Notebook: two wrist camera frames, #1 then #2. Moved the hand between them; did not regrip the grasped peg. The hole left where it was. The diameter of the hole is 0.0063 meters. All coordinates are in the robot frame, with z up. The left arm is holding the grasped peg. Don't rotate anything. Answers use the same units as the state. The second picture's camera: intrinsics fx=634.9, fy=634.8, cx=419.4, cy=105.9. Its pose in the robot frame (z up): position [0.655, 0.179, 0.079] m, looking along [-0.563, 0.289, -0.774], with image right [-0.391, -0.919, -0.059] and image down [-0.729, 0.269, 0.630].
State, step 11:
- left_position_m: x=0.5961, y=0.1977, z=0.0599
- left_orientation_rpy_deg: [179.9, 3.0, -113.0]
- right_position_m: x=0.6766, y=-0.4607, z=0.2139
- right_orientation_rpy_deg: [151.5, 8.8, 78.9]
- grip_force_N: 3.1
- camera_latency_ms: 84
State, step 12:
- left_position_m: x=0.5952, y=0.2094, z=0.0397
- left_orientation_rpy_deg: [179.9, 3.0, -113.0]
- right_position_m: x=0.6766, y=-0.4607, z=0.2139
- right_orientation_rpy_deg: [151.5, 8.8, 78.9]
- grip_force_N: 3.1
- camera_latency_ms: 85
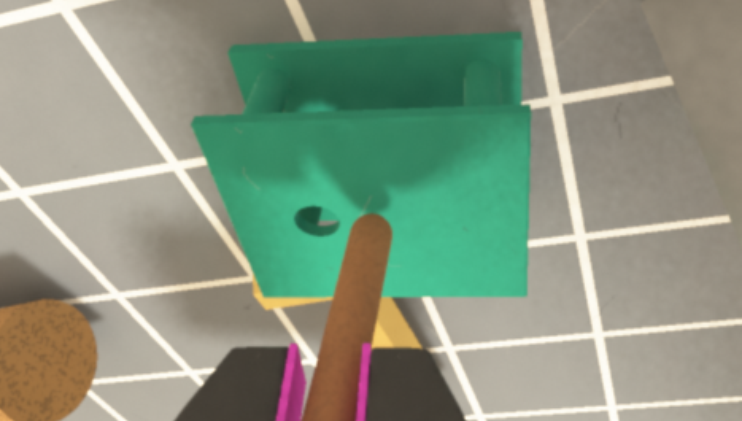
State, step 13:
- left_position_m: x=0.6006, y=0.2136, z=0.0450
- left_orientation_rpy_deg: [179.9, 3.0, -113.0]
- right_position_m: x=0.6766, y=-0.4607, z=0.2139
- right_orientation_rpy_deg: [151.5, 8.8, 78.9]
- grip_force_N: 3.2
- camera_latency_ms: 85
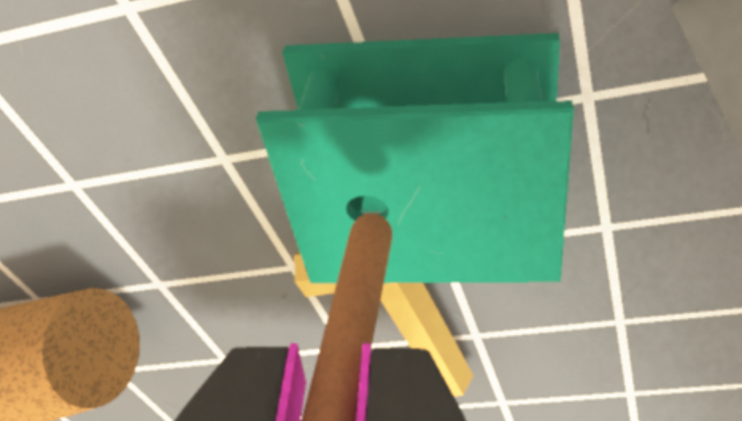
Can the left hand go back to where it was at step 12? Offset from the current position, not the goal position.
x=-0.0054, y=-0.0042, z=-0.0053
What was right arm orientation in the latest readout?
[151.5, 8.8, 78.9]
